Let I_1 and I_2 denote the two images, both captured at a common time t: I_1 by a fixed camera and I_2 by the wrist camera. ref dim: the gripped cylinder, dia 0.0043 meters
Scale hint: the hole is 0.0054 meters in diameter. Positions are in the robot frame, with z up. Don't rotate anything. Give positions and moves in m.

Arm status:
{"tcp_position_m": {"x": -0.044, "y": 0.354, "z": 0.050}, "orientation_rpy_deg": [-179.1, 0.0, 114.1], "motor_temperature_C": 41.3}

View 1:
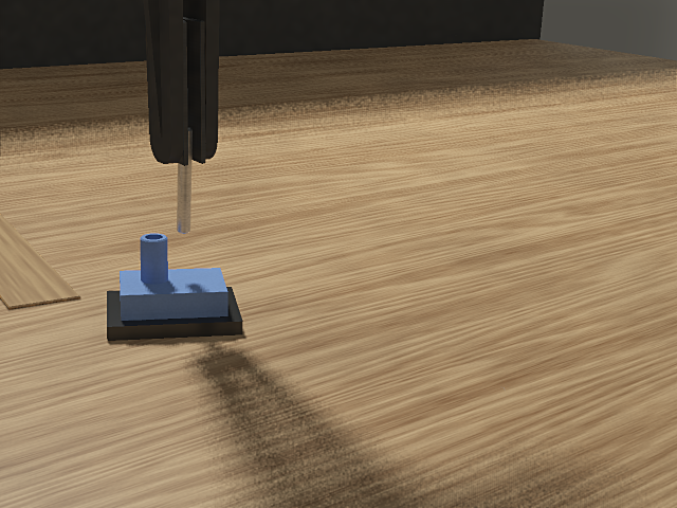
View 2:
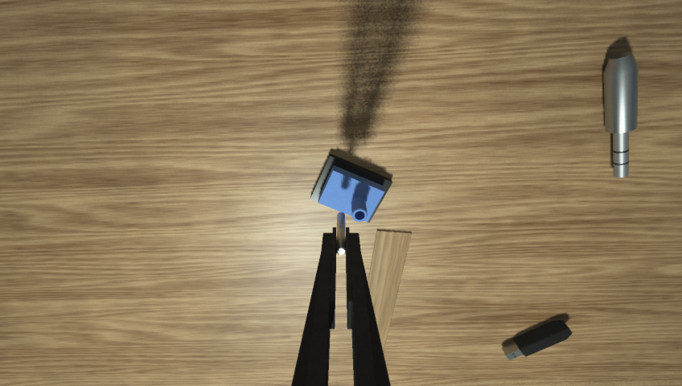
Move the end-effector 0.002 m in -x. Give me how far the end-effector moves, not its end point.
{"x": -0.002, "y": 0.000, "z": 0.000}

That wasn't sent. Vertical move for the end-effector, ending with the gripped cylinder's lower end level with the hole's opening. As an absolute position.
{"x": -0.044, "y": 0.354, "z": 0.050}

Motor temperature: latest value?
41.3 C
